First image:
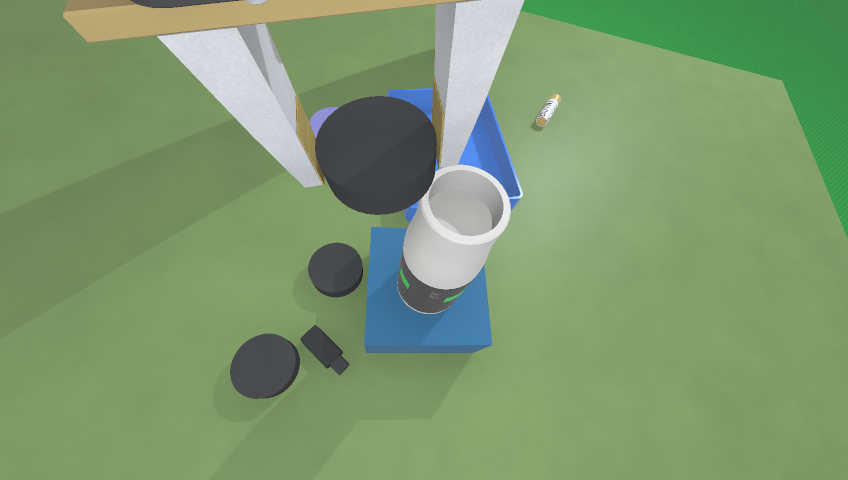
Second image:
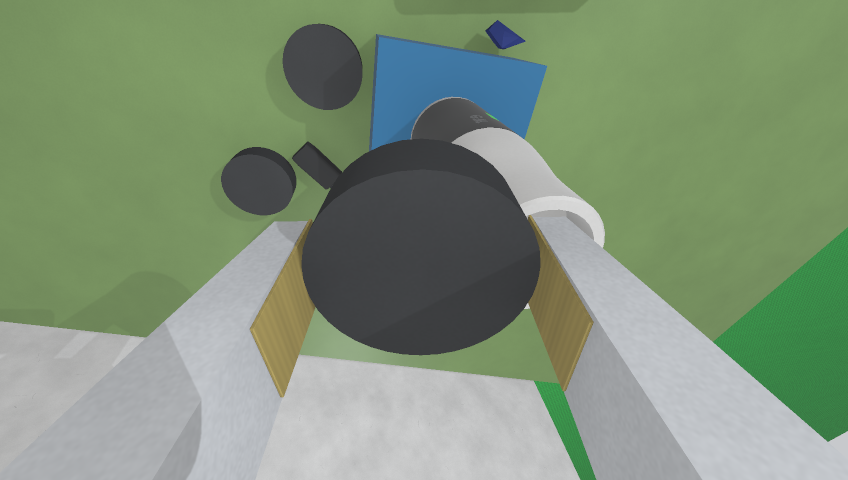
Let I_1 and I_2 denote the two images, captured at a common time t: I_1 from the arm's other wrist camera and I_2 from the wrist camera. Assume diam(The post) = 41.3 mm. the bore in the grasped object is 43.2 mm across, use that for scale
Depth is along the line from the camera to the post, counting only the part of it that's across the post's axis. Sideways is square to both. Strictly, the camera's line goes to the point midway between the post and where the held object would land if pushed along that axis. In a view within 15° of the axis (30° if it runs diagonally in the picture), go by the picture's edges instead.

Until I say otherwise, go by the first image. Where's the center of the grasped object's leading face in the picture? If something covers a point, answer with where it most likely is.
(381, 167)
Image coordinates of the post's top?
(466, 201)
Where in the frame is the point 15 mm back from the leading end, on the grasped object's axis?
(376, 143)
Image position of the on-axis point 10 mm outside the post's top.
(472, 188)
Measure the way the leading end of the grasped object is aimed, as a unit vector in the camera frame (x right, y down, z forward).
[0.00, 0.40, 0.92]
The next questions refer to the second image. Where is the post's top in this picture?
(538, 260)
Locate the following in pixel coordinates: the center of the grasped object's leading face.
(420, 235)
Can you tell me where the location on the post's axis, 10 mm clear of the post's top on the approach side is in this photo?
(554, 282)
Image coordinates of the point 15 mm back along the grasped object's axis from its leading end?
(421, 276)
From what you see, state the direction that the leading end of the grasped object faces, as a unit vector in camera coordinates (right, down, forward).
[-0.02, -0.56, 0.83]
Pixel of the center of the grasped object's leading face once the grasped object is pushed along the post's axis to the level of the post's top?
(417, 222)
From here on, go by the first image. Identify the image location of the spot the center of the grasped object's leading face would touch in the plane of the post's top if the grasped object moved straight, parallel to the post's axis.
(381, 175)
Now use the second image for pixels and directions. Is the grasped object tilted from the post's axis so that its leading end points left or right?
Right
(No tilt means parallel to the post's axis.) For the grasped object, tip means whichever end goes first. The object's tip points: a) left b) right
b
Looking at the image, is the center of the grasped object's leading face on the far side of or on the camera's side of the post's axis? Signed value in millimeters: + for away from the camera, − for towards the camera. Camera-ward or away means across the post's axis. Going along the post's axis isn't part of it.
-31
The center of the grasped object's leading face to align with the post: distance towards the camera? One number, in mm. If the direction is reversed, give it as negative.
-31
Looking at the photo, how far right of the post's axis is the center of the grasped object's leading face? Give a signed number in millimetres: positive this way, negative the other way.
-24
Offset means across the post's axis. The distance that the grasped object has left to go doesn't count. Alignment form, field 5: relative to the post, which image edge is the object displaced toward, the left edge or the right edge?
Left edge
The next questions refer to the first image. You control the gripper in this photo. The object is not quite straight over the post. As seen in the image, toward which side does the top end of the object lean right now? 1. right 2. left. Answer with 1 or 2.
2
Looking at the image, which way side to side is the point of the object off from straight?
Right
